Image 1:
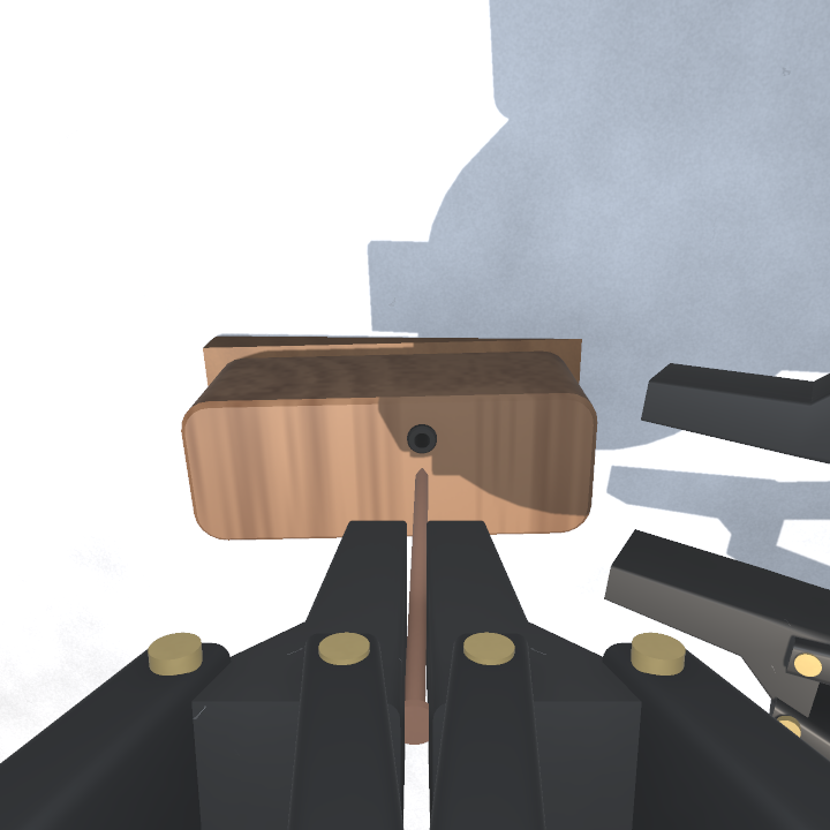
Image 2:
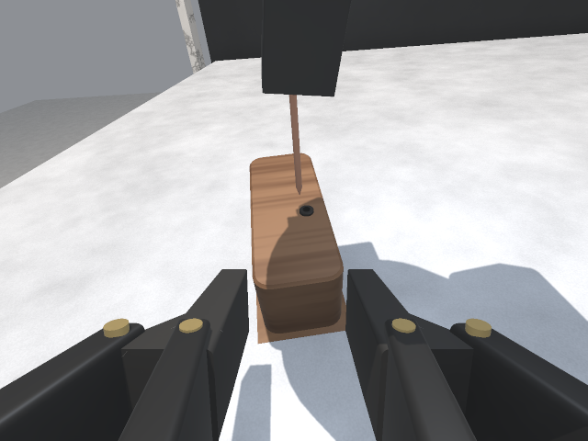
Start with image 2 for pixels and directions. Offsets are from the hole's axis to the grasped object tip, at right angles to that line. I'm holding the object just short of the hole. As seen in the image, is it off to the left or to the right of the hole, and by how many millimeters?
To the left, 2.6 mm
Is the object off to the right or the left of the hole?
It's off to the left.
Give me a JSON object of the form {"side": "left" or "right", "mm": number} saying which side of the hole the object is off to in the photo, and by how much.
{"side": "left", "mm": 2.6}
